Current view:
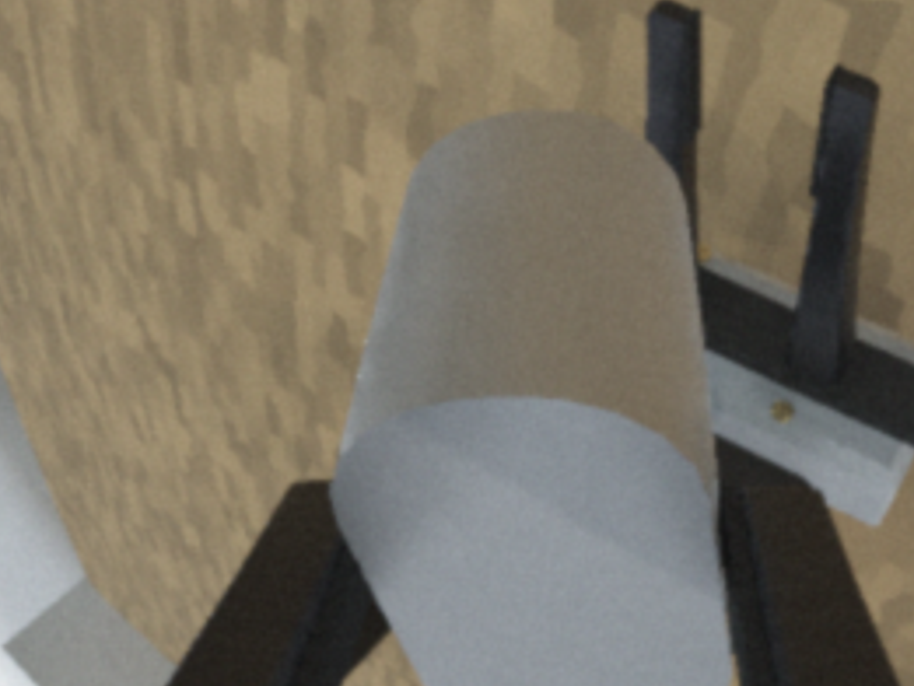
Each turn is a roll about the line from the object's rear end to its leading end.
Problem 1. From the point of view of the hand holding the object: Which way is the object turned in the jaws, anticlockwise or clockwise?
Anticlockwise
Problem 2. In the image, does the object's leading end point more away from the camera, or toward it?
Away
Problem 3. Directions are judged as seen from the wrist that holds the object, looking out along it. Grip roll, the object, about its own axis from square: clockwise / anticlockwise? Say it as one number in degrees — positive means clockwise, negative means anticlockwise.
-8
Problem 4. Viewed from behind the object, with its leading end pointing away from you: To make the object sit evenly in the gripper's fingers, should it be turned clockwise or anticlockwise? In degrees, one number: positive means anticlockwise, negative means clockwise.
-8
